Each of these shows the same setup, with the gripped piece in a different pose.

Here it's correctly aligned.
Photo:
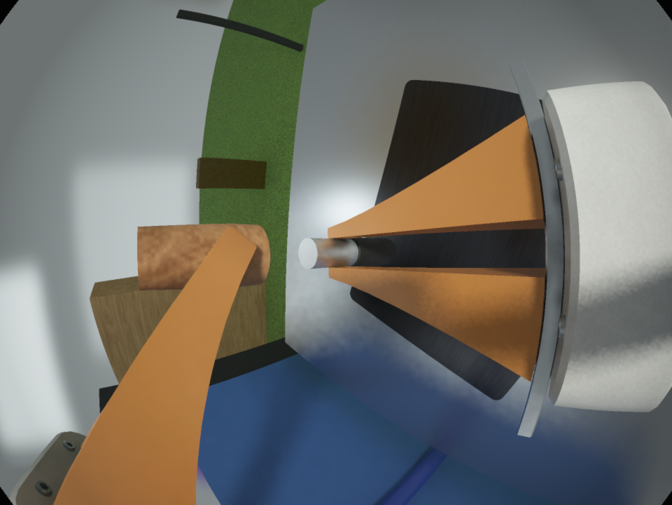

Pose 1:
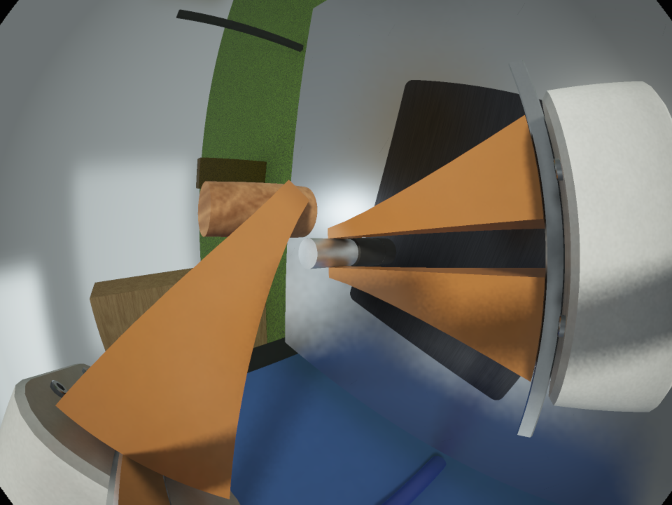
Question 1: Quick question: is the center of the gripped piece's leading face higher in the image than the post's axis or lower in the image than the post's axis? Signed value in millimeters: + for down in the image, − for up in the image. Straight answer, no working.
-18

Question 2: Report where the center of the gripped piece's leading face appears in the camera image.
[301, 212]

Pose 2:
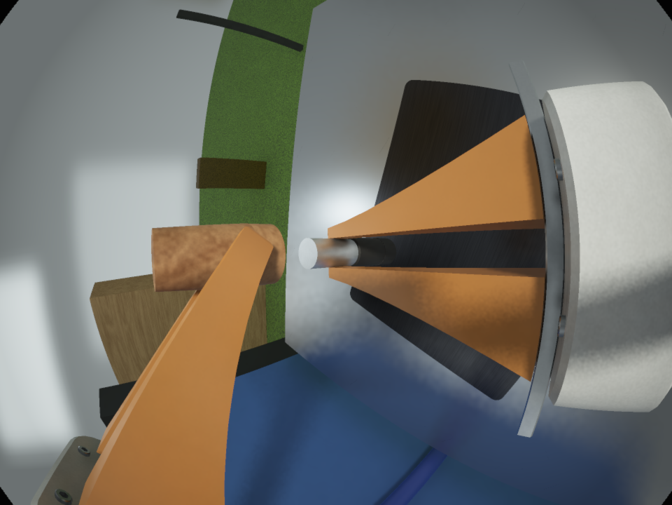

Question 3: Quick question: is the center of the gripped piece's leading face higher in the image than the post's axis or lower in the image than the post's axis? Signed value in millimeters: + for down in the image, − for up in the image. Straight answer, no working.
0

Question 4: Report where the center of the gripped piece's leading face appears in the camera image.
[270, 254]

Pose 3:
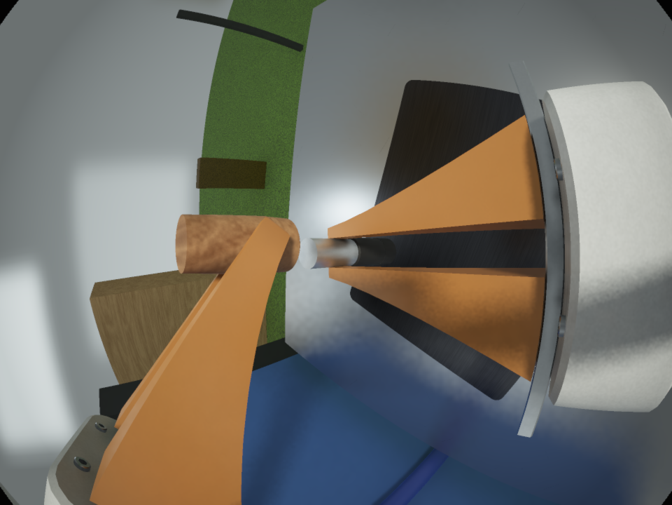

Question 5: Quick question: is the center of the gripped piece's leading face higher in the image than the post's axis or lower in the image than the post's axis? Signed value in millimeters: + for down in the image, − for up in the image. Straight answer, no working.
-4

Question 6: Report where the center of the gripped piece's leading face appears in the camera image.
[284, 245]

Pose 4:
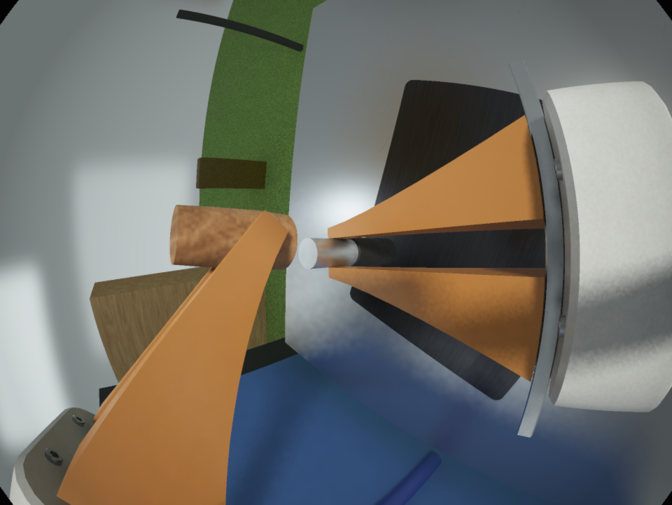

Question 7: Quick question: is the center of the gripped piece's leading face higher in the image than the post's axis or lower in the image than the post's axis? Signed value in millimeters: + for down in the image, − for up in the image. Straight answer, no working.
-5

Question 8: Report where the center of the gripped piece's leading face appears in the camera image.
[282, 242]

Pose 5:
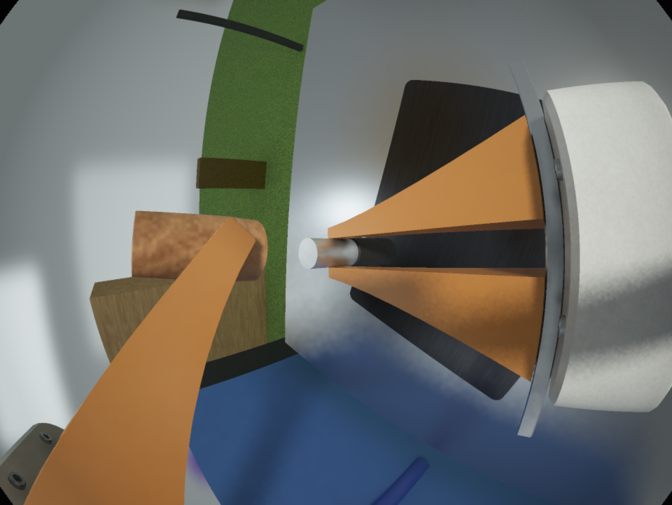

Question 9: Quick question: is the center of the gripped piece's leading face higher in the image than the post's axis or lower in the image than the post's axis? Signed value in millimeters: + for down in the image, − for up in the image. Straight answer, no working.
-2

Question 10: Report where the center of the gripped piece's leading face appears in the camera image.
[252, 250]

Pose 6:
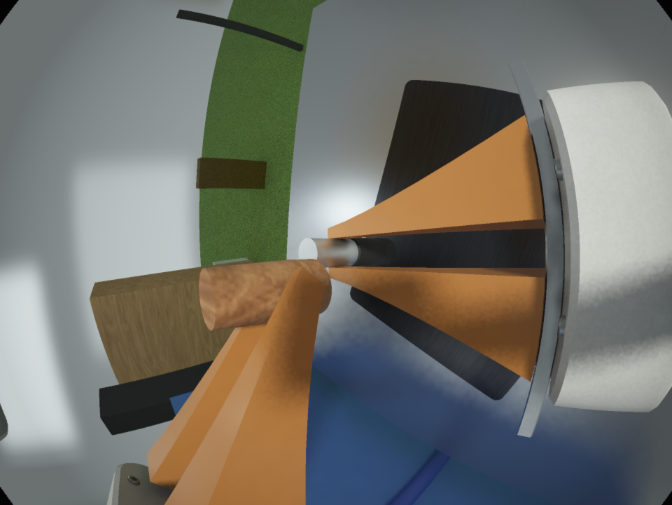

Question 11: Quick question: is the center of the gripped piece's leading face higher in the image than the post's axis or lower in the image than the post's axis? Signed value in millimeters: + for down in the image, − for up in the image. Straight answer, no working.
14

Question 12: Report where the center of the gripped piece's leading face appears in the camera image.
[313, 286]

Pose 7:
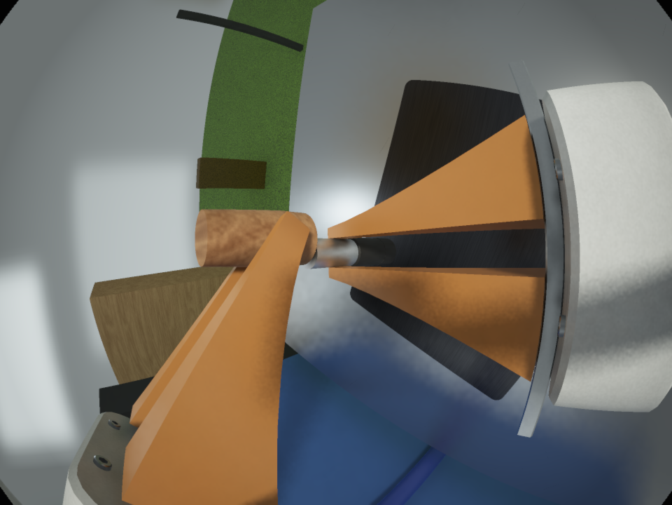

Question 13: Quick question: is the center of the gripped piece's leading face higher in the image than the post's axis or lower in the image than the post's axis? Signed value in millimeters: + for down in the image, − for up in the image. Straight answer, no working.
-6

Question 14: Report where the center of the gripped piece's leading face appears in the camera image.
[301, 239]
